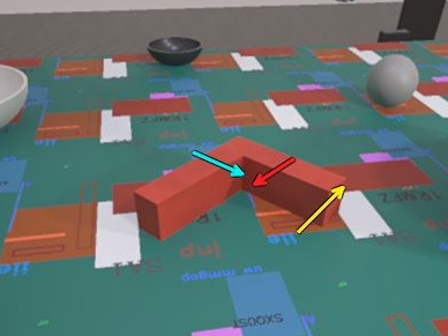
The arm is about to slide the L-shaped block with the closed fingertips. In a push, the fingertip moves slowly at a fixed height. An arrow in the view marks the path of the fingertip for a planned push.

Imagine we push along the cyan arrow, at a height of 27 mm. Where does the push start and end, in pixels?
From (193, 152) to (241, 173)

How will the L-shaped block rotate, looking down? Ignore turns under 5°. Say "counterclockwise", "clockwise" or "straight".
straight
